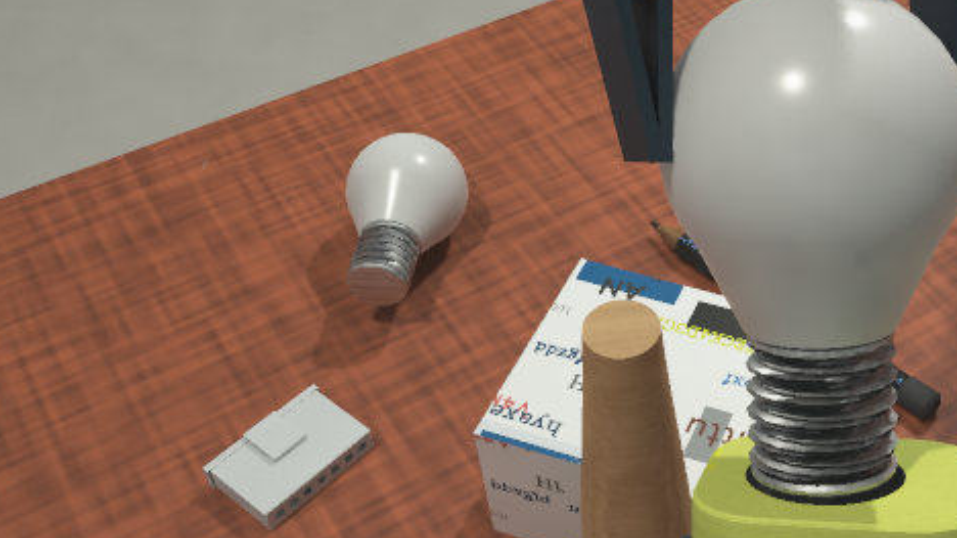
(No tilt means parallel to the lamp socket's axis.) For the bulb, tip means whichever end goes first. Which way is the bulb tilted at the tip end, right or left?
Right
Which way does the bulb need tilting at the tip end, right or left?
Left
